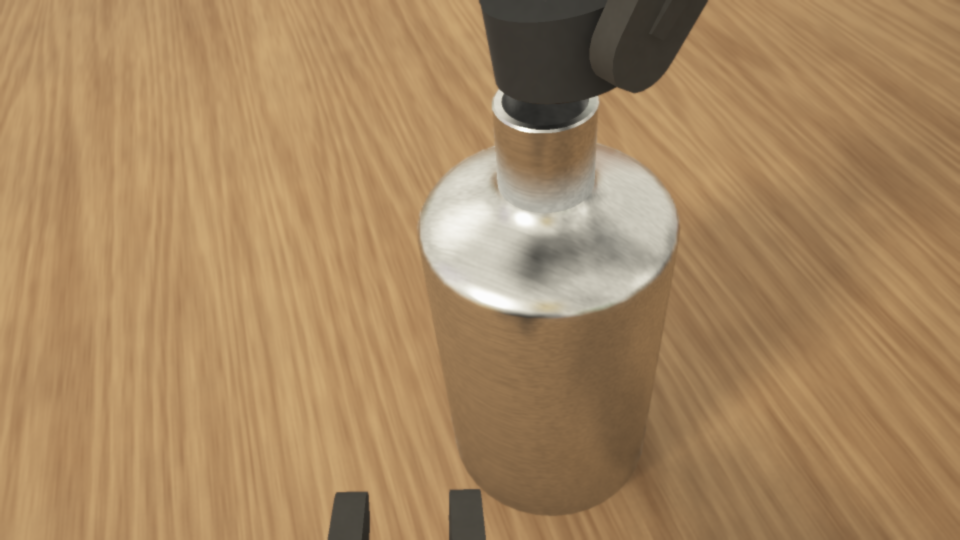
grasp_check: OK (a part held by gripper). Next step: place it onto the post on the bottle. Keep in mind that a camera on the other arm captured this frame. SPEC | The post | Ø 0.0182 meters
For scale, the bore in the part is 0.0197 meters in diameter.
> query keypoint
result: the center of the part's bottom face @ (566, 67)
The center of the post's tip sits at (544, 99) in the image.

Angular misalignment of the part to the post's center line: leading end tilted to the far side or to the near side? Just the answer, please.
near side
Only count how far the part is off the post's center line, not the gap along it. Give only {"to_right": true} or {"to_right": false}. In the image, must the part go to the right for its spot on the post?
{"to_right": false}
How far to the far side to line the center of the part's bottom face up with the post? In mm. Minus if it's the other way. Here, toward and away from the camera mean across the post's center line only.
4
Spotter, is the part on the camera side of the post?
Yes
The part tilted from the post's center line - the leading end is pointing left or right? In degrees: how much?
7 degrees right
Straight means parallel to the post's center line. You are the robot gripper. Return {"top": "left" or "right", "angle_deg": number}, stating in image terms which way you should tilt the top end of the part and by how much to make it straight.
{"top": "right", "angle_deg": 7}
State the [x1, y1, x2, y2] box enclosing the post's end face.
[492, 70, 598, 131]
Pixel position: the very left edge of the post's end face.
(491, 100)
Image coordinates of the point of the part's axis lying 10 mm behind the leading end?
(559, 6)
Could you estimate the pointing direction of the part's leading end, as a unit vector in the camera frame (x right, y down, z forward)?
[0.19, 0.74, 0.64]
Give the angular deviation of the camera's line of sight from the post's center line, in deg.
56
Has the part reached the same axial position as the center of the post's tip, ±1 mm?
no
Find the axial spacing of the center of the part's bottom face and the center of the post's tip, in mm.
8
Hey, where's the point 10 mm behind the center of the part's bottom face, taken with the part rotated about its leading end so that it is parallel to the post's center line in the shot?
(567, 8)
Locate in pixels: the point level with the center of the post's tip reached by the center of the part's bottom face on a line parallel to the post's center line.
(566, 111)
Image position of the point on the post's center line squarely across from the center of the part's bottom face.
(544, 55)
